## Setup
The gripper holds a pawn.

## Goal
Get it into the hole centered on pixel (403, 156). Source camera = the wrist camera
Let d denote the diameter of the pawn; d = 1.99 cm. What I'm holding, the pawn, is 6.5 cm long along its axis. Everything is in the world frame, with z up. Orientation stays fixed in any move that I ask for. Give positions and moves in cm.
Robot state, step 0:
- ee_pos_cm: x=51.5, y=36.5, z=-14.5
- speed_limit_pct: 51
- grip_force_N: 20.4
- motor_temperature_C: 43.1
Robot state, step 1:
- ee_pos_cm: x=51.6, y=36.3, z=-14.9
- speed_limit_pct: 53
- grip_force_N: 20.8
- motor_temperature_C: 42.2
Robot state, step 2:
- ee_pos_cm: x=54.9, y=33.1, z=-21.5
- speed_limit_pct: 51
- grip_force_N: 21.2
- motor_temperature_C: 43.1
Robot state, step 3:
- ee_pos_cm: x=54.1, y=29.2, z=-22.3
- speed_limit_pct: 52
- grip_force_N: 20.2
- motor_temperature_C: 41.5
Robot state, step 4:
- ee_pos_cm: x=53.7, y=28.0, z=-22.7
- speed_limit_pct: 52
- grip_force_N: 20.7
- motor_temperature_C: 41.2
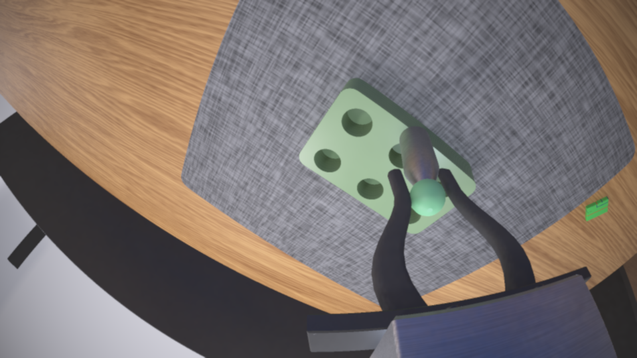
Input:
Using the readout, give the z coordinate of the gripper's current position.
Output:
-22.7 cm

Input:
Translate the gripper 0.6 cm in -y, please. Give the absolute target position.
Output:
x=53.7, y=27.4, z=-22.7
